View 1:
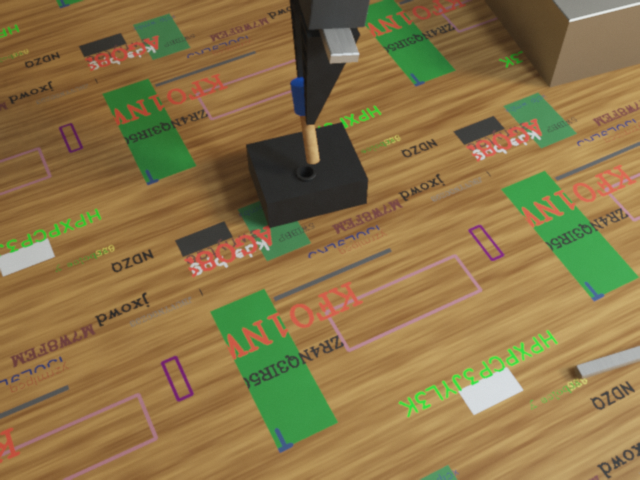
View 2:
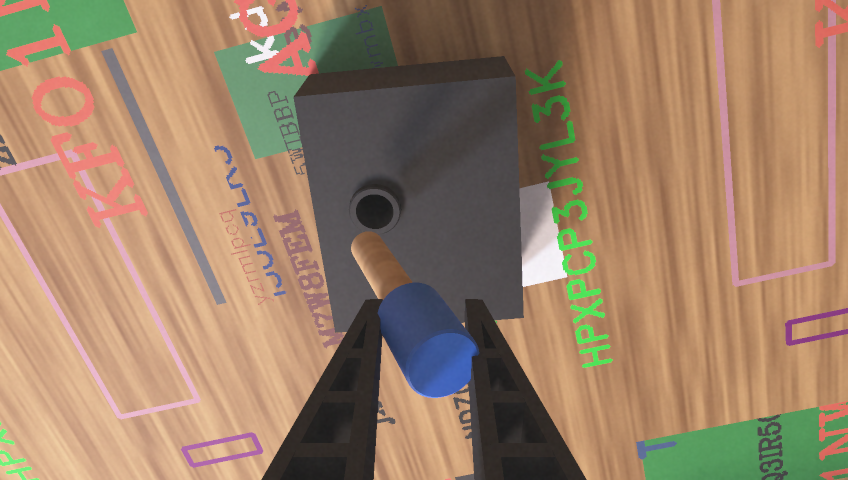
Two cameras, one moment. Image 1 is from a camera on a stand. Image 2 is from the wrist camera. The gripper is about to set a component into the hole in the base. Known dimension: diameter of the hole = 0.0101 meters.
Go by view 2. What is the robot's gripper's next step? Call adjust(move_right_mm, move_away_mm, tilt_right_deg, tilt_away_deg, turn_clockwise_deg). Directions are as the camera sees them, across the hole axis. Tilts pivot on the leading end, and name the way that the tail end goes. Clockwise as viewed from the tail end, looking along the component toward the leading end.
adjust(0.4, -4.8, -17, 6, 0)

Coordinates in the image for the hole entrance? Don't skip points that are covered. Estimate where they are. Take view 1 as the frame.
(306, 171)

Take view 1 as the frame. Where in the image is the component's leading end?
(313, 160)

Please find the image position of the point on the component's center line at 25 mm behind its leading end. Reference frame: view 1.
(308, 127)

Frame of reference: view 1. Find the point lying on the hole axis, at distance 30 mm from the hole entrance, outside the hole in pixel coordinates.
(305, 141)

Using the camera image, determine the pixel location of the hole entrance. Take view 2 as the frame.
(374, 211)

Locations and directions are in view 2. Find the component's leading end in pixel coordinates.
(367, 246)

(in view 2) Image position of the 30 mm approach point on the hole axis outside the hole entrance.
(366, 264)

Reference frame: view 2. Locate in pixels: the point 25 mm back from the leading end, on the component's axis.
(394, 288)

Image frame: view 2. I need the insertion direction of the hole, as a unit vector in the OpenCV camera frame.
[0.00, -0.43, 0.90]

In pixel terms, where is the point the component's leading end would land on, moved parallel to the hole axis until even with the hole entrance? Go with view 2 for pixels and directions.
(370, 227)

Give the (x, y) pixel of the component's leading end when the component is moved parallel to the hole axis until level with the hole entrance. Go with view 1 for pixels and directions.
(313, 172)

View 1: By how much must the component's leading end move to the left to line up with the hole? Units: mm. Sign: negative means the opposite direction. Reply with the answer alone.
4.8
